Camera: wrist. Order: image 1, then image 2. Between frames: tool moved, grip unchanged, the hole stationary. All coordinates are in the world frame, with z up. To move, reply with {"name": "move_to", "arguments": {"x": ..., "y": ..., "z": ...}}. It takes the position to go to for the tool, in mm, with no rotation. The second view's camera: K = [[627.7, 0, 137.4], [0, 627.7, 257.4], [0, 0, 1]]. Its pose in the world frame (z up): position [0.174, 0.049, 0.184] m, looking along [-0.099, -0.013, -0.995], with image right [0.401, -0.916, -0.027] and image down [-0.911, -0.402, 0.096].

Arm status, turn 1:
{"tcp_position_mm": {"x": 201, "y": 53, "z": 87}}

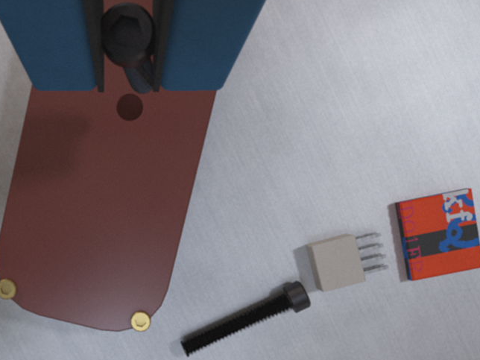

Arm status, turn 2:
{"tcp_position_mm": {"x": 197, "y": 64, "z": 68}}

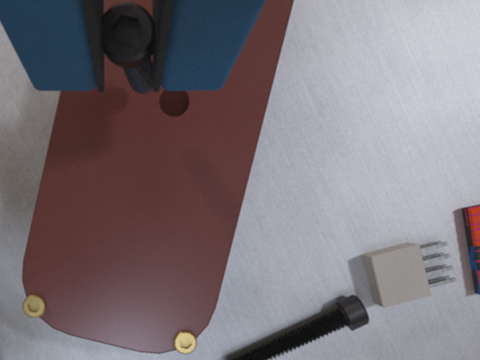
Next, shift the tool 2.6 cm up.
{"name": "move_to", "arguments": {"x": 197, "y": 64, "z": 94}}
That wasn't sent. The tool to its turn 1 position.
{"name": "move_to", "arguments": {"x": 201, "y": 53, "z": 87}}
